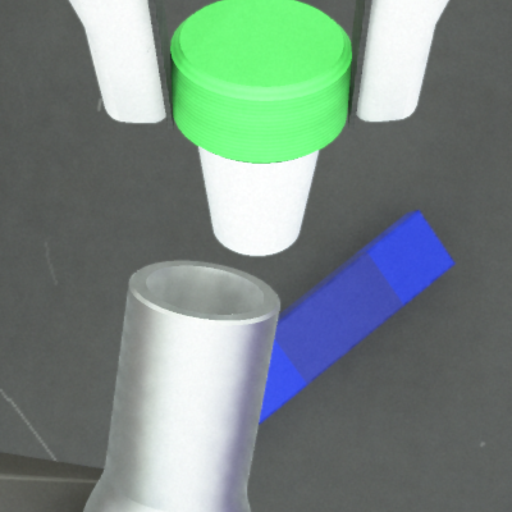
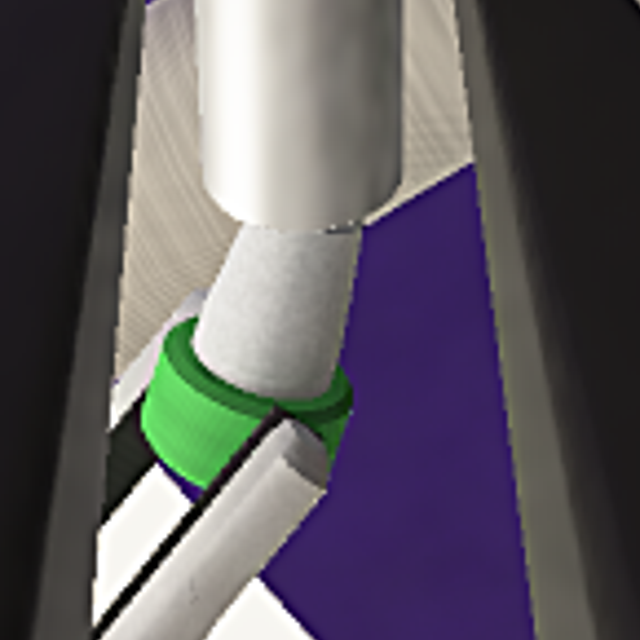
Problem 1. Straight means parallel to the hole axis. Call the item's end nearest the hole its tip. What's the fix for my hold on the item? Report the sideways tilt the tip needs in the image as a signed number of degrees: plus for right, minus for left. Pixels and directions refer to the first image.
-6°
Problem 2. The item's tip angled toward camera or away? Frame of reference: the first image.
away
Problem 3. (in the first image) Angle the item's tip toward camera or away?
toward
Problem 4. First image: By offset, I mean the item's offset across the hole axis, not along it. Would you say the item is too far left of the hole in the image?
No
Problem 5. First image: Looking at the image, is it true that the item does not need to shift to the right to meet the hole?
Yes
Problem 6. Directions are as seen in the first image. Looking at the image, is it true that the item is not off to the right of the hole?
No
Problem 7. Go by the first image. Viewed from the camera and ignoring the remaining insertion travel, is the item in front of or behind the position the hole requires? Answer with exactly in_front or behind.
behind
